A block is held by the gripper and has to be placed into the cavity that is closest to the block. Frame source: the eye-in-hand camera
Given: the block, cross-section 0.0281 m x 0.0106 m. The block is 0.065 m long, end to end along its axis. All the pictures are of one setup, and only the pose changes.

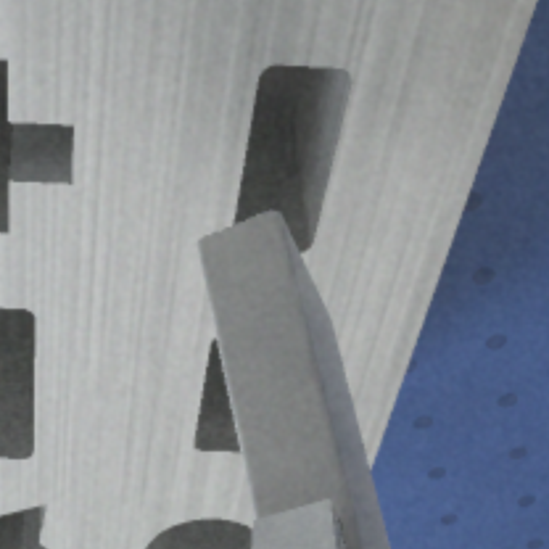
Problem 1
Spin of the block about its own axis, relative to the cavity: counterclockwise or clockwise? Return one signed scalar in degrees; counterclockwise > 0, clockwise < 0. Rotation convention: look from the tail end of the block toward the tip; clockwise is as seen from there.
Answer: 28
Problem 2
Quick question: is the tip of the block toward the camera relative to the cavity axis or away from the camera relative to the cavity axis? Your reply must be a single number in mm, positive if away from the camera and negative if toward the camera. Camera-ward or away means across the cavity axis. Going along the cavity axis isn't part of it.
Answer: -2
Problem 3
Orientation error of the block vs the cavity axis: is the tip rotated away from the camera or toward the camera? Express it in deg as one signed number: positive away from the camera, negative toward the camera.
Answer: -15
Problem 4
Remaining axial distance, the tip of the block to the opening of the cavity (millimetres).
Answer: 25 mm

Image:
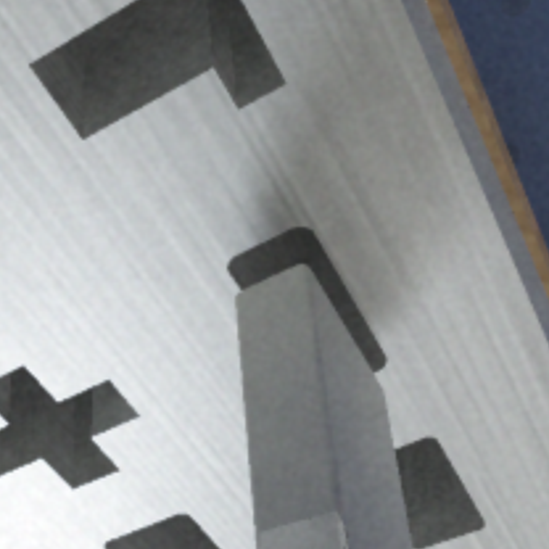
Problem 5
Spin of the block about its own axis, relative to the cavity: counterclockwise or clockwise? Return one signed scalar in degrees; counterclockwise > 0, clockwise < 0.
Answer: 0
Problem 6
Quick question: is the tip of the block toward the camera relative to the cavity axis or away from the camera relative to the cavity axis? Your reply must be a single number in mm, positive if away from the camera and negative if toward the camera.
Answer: 0
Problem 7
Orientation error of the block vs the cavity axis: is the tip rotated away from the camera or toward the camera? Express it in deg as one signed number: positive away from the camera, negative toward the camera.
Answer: 0
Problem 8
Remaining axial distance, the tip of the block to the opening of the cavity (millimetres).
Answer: 5 mm
